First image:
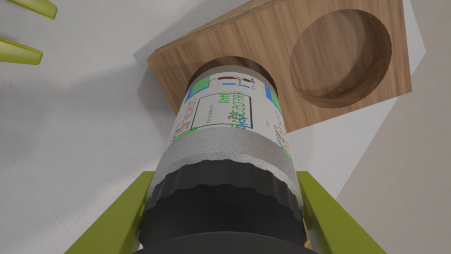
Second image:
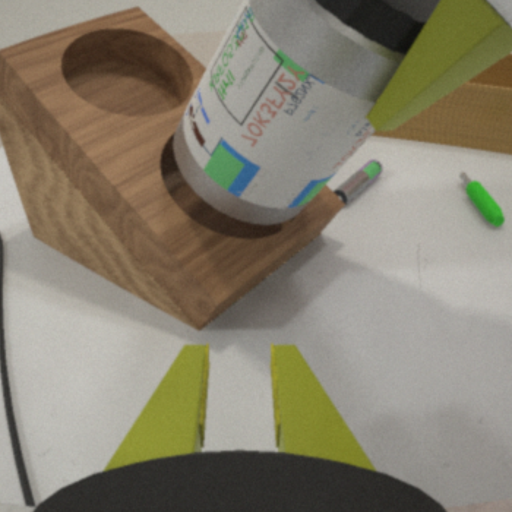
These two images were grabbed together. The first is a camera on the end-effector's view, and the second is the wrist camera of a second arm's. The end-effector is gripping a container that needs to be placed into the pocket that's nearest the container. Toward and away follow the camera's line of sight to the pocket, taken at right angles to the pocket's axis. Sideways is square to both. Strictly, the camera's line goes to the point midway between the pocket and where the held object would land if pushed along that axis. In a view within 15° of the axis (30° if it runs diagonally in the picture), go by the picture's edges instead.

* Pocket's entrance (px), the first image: [231, 102]
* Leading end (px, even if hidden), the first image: [231, 109]
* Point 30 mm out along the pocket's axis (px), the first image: [231, 122]
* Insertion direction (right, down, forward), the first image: [0.01, -0.47, 0.88]
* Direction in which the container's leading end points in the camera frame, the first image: [0.05, -0.52, 0.85]
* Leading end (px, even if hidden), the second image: [243, 162]
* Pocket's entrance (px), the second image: [233, 174]
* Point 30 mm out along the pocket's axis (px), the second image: [259, 128]
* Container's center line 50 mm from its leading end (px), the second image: [301, 80]
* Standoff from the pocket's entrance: 8.5 mm
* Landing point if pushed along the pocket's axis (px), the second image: [236, 175]
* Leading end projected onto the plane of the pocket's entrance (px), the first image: [231, 104]

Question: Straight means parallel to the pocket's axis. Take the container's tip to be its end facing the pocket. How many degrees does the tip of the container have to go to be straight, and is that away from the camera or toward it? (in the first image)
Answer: 3°, away from the camera

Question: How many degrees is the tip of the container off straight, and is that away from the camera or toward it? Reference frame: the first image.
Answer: 3°, toward the camera

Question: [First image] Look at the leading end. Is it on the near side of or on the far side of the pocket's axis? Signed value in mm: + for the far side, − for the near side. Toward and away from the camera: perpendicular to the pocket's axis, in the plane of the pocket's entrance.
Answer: 1.4

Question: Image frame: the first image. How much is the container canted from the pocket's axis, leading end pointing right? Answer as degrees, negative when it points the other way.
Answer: 2
